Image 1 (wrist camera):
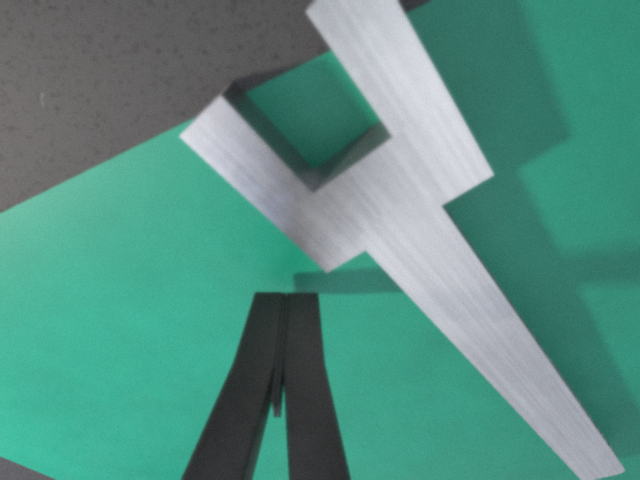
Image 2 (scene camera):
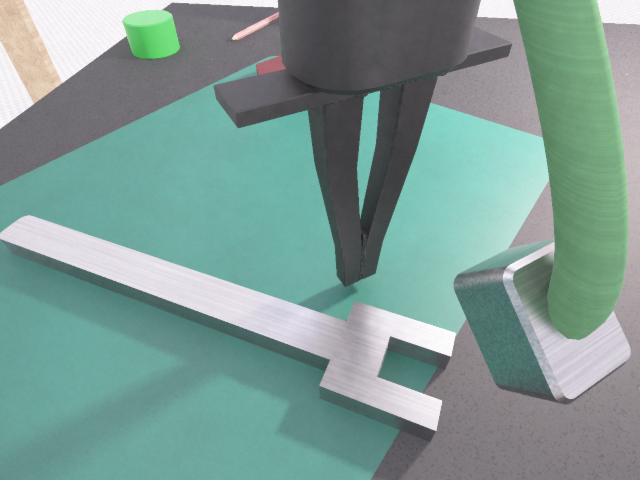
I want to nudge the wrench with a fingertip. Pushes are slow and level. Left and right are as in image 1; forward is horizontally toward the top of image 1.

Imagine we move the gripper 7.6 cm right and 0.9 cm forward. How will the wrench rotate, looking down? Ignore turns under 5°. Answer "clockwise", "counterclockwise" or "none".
clockwise

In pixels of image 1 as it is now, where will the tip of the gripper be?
(514, 284)

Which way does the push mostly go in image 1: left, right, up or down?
right

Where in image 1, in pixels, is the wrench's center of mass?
(496, 339)

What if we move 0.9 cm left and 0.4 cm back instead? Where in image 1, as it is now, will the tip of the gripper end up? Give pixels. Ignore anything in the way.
(262, 309)

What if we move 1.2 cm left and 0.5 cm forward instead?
(250, 291)
